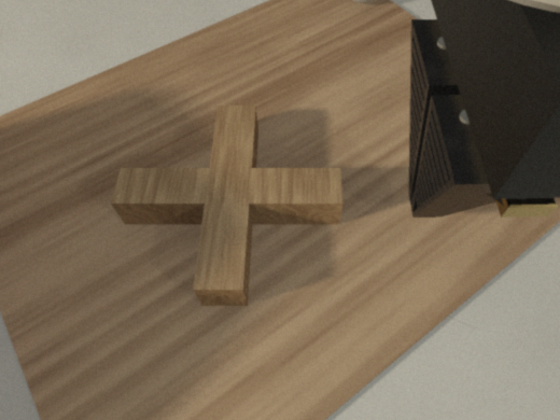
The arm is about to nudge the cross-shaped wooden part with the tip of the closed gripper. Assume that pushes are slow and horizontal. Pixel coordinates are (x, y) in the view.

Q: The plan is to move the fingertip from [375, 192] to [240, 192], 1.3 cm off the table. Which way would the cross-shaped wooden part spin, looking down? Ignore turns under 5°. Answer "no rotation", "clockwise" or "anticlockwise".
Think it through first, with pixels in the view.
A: In the view, it goes mostly left.
The center of mass is at [231, 196]. Projected to the push's height, it's at [230, 192].
The push's line passes through the center of mass.
Pushing left, through the center of mass, slides it with almost no turn.
Answer: no rotation
